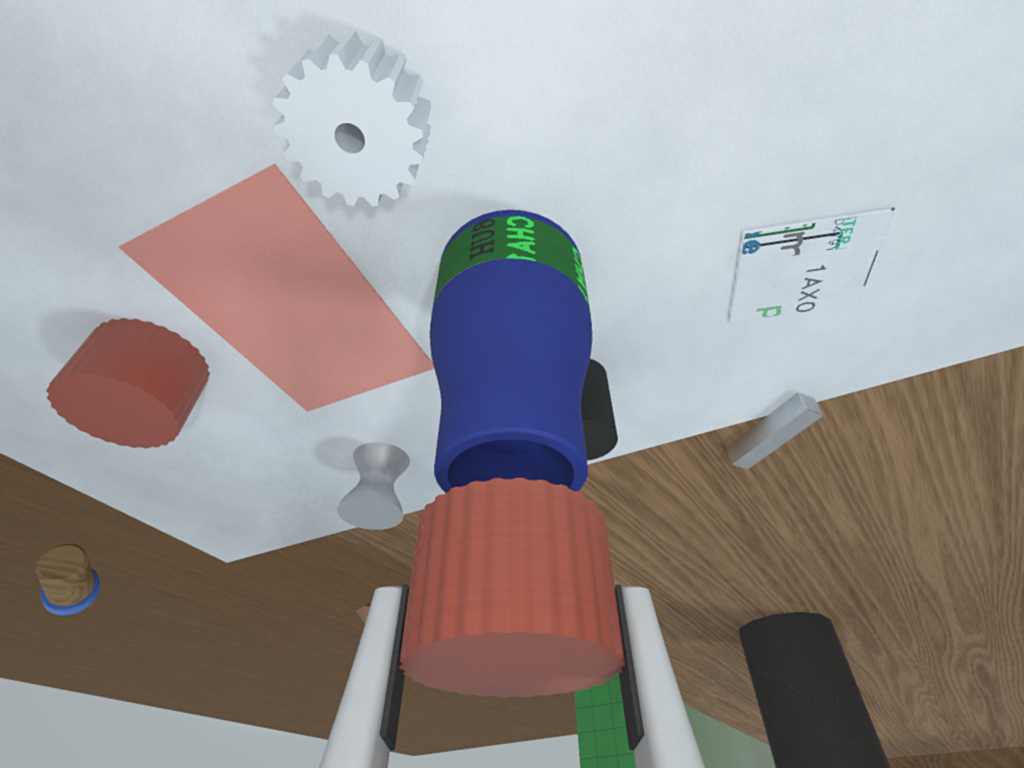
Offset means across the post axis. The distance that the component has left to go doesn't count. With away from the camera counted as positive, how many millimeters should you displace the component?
-3.0 mm
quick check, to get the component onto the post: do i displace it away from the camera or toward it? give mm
toward the camera, 3.0 mm
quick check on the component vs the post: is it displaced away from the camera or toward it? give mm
away from the camera, 3.0 mm
